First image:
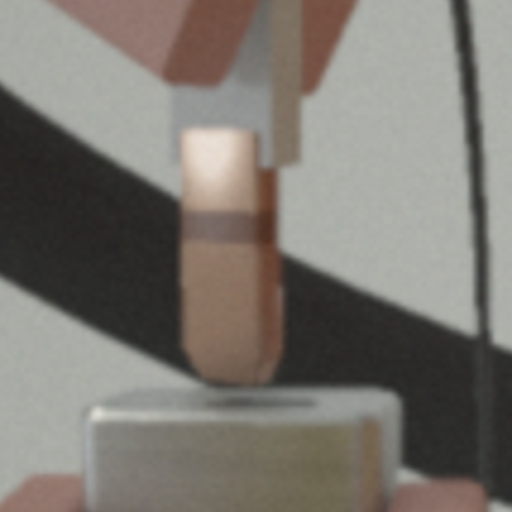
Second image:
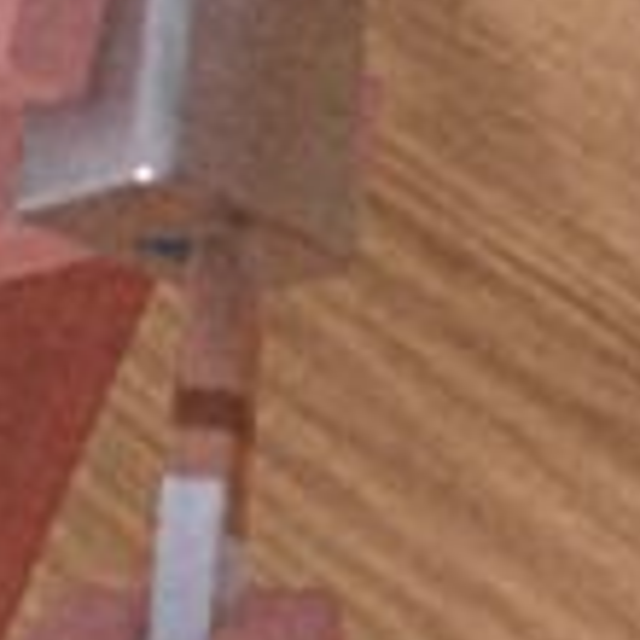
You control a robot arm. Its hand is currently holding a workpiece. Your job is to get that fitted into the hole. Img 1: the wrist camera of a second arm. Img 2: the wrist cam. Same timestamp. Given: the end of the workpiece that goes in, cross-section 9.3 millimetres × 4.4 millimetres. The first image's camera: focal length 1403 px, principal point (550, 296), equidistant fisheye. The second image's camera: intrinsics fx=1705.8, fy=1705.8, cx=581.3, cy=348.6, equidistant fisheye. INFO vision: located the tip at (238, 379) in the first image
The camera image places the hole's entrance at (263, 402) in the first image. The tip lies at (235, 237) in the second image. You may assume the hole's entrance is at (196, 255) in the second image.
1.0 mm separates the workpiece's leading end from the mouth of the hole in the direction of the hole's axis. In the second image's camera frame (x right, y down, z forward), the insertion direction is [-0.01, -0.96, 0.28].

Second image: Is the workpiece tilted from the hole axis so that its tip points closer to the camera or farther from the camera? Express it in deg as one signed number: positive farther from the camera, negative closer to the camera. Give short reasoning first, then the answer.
If it were straight, the workpiece would be seen about 70° from end-on
It's seen about 73° from end-on
Its back end leans 73 - 70 = 3° farther from the camera, so its tip points closer to the camera
=> -3
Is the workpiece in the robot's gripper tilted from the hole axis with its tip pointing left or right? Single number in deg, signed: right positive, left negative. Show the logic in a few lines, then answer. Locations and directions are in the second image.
Tip at (235, 237)
20 mm back along its center line: (208, 514)
If it were straight, that would be at (222, 513)
The difference has a component of 13.5 px left
At about 14.53 px/mm, that's 13.5 / 14.53 = 0.9 mm
Its back end leans asin(0.9 / 20) = 3° that way, so its tip points right
=> 3
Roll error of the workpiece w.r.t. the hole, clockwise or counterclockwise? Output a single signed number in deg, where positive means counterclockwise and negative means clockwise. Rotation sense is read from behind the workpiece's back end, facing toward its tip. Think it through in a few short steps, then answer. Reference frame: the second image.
Across its tip, its midline runs from (214, 236) to (255, 237)
Matched to the hole, that would run from (219, 239) to (251, 234)
So it's rolled about 29° clockwise
=> -29
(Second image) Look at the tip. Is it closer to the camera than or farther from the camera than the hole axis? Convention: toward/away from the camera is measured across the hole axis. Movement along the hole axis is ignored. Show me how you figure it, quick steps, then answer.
The second image: tip at (235, 237), hole at (196, 255)
The first image: tip at (238, 379), hole at (263, 402)
Let g be the gap along the axis, d the offset away from the second image's camera, and s the offset to the right in the second image
s ≈ 2.8 mm
In the second image it looks -1.5 mm out along the axis: 0.94 g + 0.33 d = -1.5
In the first image it looks -2.1 mm across the axis (right is positive): 0.59 d + 0.81 s = -2.1
Solving: g = 1.0 mm, d = -7.4 mm
=> closer
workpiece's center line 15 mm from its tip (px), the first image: (235, 207)
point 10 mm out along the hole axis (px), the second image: (188, 383)
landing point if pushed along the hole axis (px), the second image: (236, 223)
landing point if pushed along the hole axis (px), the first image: (239, 390)
